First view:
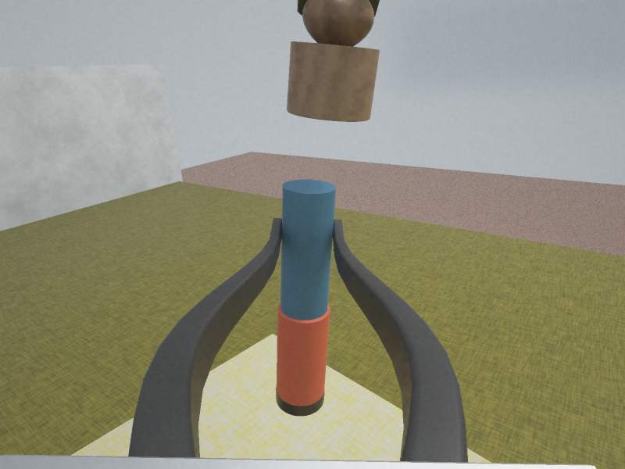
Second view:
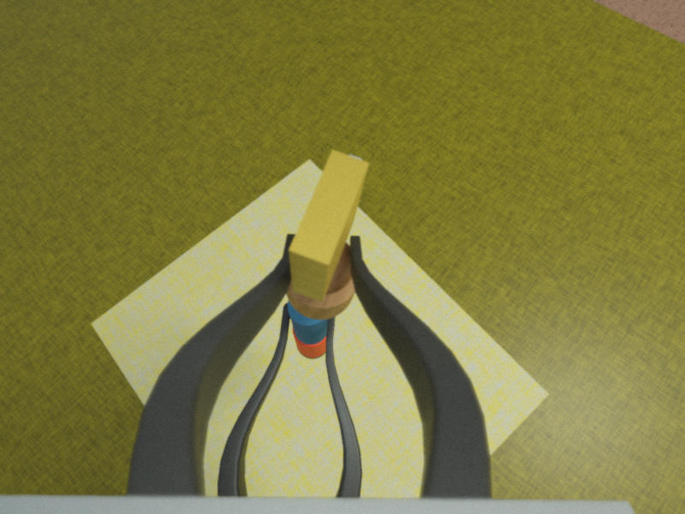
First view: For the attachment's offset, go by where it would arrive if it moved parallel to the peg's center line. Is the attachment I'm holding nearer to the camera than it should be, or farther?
It's farther than it should be.
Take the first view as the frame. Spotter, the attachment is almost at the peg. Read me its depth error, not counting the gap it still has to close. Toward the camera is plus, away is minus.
-2 mm
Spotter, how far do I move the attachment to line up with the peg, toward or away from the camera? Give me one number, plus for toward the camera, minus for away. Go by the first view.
+2 mm
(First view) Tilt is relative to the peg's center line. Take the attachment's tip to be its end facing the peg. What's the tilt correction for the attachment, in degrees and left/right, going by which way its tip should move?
2.5° right
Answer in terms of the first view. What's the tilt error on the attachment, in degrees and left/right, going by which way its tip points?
2.5° left
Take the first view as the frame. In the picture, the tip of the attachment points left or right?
left
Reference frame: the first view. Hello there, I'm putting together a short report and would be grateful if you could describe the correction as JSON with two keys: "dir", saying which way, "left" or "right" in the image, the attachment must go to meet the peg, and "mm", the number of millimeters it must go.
{"dir": "left", "mm": 5}
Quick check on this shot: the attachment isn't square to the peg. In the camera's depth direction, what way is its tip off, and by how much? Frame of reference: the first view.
Away from the camera, 1.7°
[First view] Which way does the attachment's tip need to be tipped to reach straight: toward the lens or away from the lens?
Toward the lens, by 1.7°.
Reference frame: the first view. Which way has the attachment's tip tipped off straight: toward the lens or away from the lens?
Away from the lens, by 1.7°.
